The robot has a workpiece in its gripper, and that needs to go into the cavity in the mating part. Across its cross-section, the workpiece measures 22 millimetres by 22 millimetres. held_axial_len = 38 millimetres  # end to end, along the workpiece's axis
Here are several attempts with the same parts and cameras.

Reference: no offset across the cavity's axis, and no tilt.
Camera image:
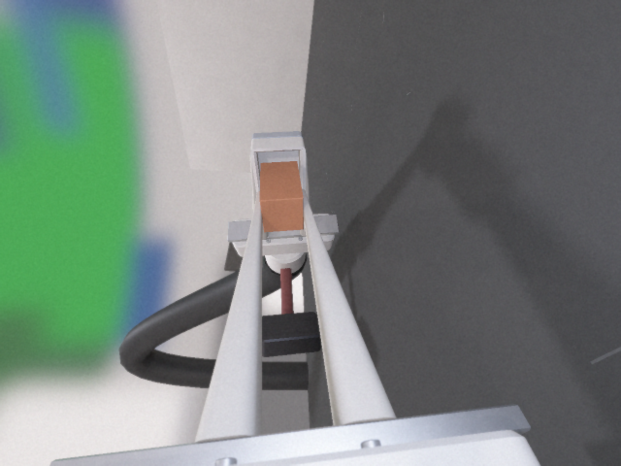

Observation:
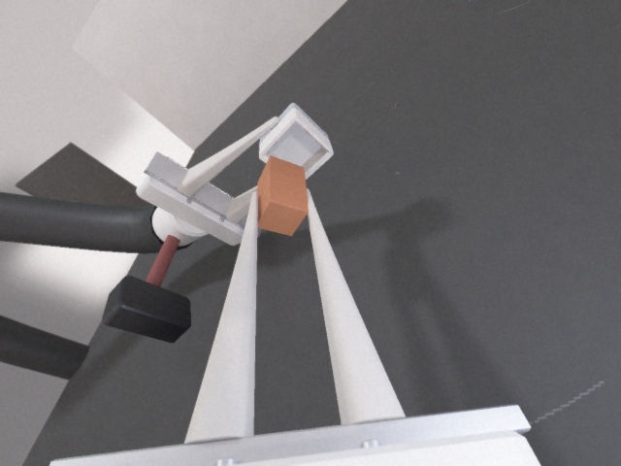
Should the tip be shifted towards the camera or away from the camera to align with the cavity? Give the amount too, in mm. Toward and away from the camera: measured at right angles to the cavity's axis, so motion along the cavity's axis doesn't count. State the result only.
towards, 10.7 mm
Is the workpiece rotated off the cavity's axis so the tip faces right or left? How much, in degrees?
right, 2 degrees
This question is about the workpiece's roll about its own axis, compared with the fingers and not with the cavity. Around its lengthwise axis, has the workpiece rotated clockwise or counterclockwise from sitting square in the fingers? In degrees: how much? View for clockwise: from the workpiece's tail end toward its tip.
clockwise, 26 degrees
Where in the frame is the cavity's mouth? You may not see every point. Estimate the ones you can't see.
(296, 154)

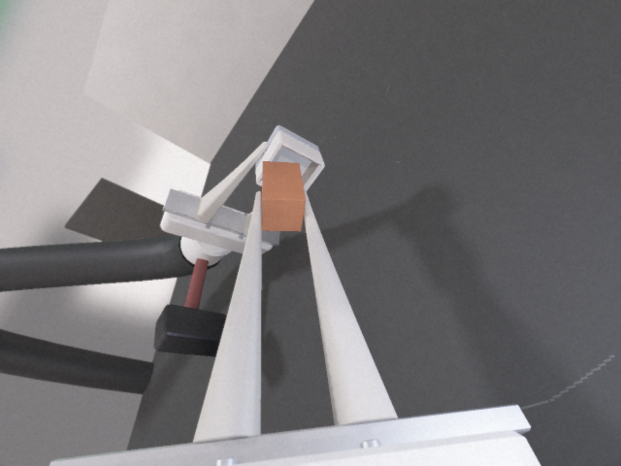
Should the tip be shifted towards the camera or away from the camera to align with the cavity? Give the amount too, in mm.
away, 0.8 mm
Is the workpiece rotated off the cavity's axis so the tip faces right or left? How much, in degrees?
right, 2 degrees
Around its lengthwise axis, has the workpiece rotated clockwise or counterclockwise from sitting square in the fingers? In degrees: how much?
clockwise, 7 degrees
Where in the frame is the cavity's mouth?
(290, 174)

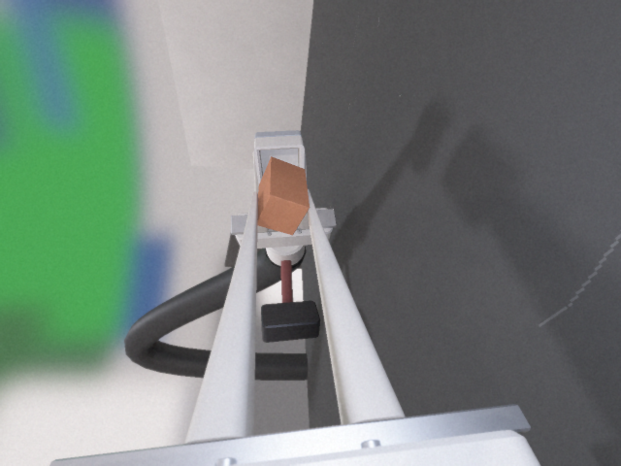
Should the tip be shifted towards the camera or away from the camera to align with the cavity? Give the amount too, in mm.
away, 7.0 mm
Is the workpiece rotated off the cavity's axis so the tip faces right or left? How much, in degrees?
right, 2 degrees
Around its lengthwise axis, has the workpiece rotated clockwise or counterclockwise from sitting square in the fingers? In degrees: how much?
clockwise, 25 degrees
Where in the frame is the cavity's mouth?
(280, 168)
